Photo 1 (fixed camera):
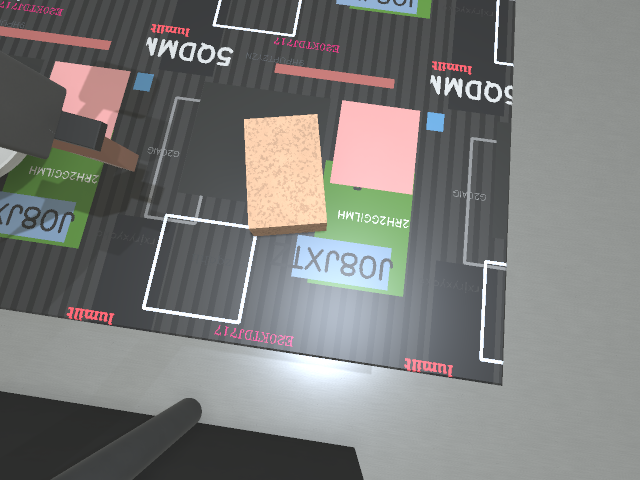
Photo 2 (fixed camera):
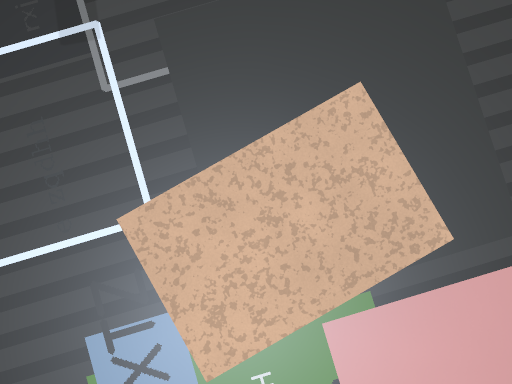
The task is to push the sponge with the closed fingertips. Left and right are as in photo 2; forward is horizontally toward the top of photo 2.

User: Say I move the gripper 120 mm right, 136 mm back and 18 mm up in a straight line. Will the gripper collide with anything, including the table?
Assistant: No
